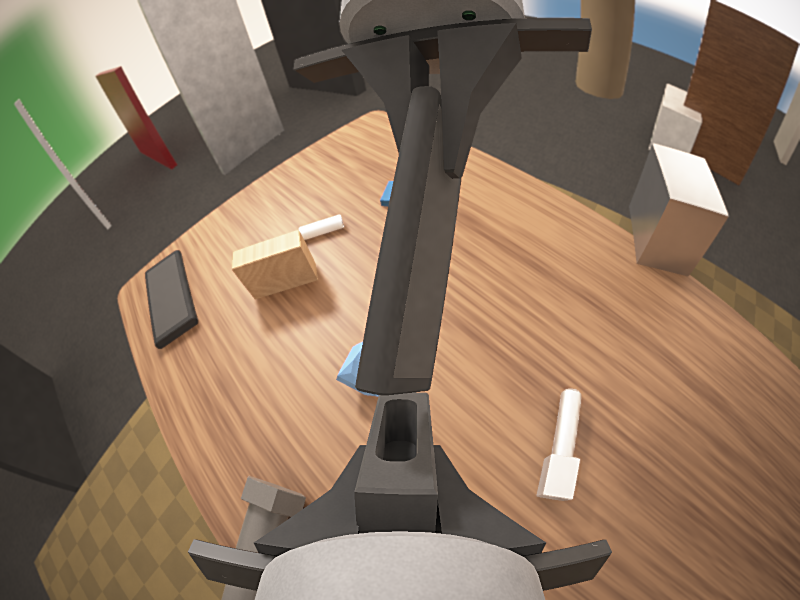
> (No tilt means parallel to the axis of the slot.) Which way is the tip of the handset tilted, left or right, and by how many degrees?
Left, 9 degrees
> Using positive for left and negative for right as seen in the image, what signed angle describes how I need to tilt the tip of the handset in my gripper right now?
-9°
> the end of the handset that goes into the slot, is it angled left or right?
left
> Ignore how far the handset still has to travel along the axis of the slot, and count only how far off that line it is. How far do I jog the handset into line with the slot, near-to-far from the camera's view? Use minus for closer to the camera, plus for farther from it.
+8.7 mm
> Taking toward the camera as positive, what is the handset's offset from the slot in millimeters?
8.7 mm
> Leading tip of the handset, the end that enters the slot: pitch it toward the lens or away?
Away
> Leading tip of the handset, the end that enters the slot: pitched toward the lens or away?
Toward the lens
